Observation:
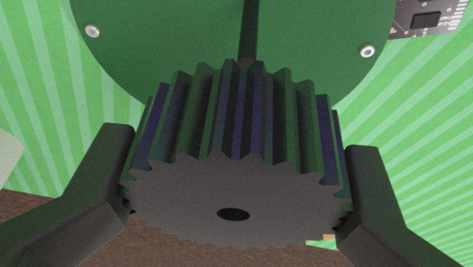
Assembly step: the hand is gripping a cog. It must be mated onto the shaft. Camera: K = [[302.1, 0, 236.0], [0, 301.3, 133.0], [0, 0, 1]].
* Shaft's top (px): [246, 64]
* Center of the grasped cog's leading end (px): [240, 134]
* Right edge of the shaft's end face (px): [256, 65]
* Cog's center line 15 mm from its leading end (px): [235, 183]
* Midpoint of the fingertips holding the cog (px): [238, 154]
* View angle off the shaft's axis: 39.5 degrees
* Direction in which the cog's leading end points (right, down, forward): [0.08, -0.79, 0.61]
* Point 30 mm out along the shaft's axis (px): [240, 136]
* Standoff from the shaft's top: 2.97 cm
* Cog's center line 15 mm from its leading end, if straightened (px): [236, 183]
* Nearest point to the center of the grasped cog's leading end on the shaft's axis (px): [240, 135]
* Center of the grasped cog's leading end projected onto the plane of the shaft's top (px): [246, 64]
